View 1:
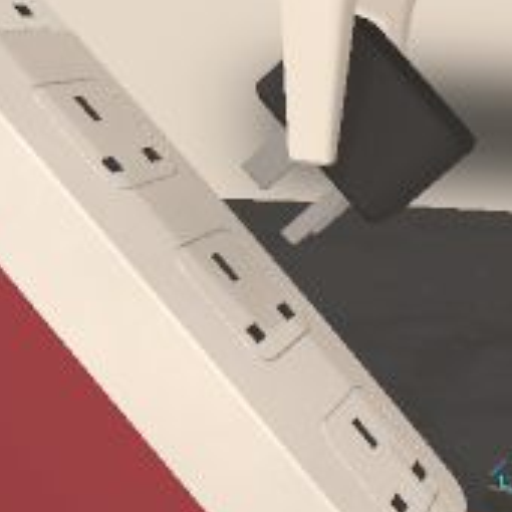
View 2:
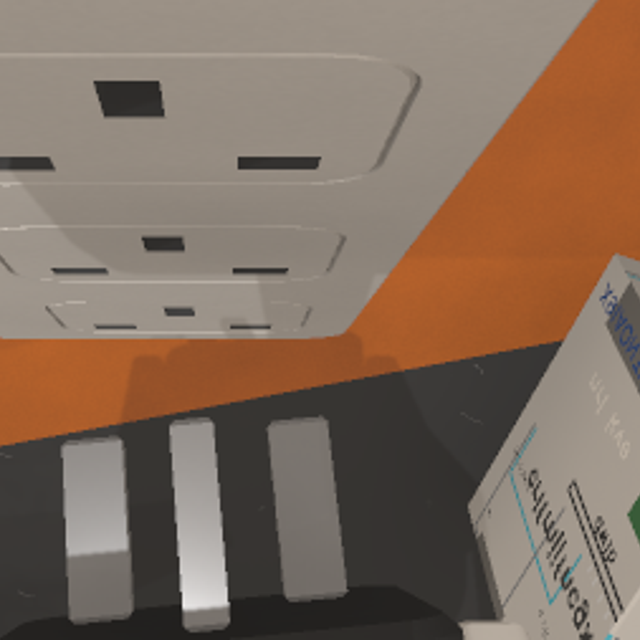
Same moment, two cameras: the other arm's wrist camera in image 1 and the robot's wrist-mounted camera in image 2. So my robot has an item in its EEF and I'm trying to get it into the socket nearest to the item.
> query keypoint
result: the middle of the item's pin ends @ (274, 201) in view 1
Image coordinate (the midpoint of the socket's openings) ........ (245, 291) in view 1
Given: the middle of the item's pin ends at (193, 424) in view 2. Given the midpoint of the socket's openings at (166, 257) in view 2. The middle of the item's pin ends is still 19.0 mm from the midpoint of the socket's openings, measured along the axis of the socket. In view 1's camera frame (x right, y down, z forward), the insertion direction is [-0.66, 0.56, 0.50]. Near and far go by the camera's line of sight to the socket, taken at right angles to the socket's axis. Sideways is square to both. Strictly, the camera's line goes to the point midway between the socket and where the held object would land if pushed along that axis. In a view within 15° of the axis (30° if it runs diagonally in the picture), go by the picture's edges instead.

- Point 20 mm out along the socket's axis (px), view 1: (304, 238)
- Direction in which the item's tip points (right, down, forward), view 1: [-0.69, 0.59, 0.42]
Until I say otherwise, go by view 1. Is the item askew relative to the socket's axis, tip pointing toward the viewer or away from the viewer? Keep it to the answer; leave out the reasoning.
Toward
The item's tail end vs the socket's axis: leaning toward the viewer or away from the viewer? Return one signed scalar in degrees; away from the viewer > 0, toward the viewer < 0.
5
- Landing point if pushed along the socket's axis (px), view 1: (219, 252)
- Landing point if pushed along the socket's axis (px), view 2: (194, 237)
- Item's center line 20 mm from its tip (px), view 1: (336, 146)
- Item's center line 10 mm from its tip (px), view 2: (201, 531)
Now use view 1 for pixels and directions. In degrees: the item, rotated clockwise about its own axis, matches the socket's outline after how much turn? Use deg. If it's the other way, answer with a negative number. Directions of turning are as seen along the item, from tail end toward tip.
0
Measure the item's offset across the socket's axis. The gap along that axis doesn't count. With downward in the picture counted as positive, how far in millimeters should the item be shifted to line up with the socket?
+11.1 mm
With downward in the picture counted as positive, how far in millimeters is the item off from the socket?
-11.1 mm
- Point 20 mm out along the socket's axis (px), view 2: (164, 440)
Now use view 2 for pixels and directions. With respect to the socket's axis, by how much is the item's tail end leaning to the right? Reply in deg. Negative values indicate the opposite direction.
5
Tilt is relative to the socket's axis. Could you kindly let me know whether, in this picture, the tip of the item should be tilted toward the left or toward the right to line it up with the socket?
The tip should be tilted toward the right.
